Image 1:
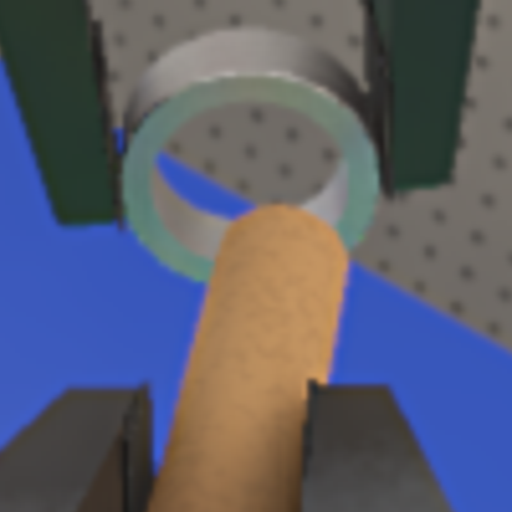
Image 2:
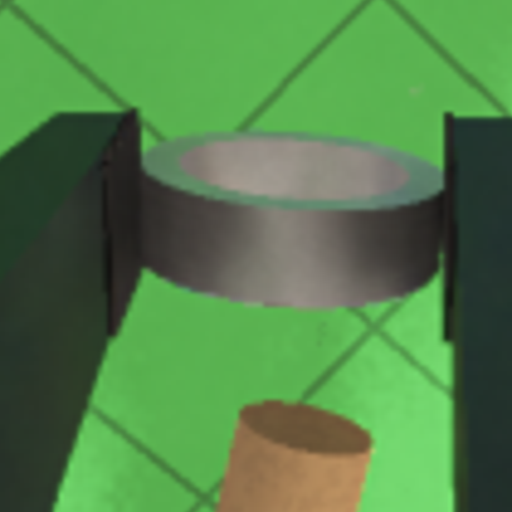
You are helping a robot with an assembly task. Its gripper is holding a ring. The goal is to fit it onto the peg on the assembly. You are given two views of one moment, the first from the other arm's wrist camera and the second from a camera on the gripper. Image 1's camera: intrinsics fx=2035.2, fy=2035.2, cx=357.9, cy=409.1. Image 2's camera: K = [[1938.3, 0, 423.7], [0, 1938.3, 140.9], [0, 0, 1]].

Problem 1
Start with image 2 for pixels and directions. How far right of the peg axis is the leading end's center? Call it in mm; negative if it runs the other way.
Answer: -5
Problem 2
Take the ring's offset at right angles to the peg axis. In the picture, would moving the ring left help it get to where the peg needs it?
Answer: No
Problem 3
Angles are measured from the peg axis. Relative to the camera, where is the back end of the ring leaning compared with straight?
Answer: Toward the camera
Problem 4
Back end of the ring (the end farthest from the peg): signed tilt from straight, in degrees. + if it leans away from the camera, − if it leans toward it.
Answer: -3°
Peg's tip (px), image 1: (282, 261)
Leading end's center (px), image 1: (250, 186)
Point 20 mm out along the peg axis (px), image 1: (306, 156)
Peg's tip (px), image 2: (306, 427)
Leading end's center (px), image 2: (287, 260)
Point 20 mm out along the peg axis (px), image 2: (357, 218)
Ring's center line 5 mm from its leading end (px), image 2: (291, 206)
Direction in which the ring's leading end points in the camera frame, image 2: [-0.09, 0.97, 0.24]
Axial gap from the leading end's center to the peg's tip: 15 mm
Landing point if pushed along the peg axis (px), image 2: (251, 412)
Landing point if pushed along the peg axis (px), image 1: (230, 264)
